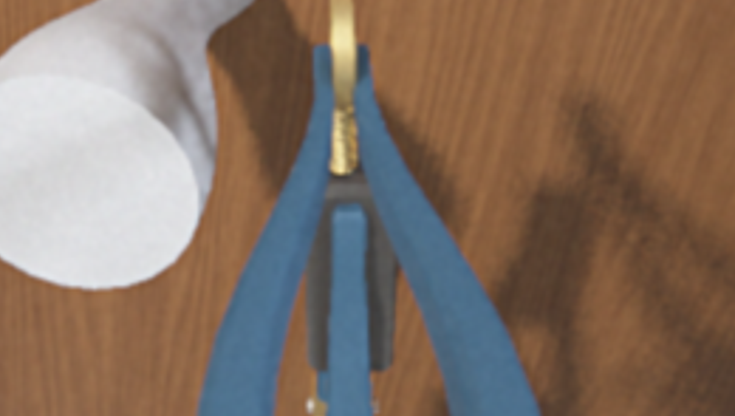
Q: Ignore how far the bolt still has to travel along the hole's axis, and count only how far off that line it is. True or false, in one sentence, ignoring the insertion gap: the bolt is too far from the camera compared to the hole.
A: False, it is not too far from the camera.
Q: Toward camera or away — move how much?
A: 9.2 mm away from the camera.
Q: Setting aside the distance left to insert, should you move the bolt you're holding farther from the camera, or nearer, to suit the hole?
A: Farther
